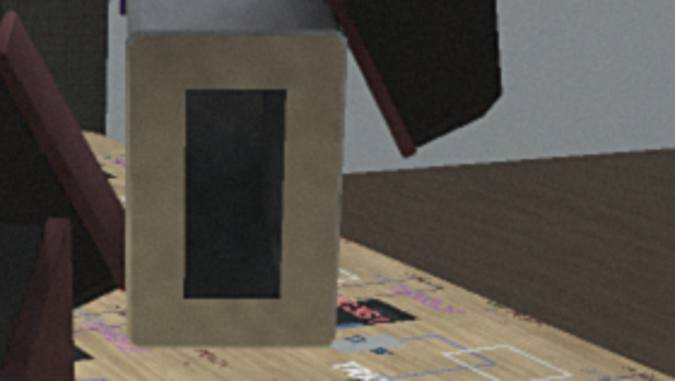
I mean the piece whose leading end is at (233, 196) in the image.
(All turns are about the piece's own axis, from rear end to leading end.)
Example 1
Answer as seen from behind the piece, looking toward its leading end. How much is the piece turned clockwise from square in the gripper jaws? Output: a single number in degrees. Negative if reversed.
-27
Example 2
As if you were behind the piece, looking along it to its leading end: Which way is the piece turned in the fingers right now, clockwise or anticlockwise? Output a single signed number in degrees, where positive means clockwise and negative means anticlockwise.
-27
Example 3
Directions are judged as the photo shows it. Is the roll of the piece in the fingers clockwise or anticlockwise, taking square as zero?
Clockwise
